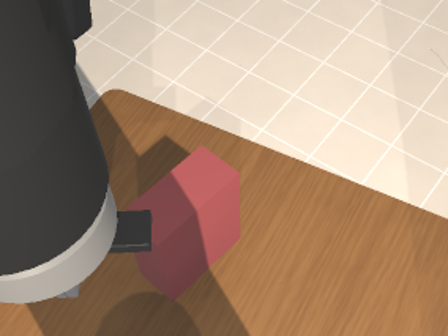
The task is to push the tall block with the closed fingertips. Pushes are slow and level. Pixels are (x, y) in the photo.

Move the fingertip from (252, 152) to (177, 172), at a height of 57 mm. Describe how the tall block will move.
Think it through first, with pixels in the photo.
In the photo, it goes mostly left.
The center of mass is at (186, 227). Projected to the push's height, it's at (183, 209).
The push's line passes above the center of mass.
Pushing left, above the center of mass, turns it counterclockwise.
Answer: It slides, and turns counterclockwise by about 35° (seen from above).
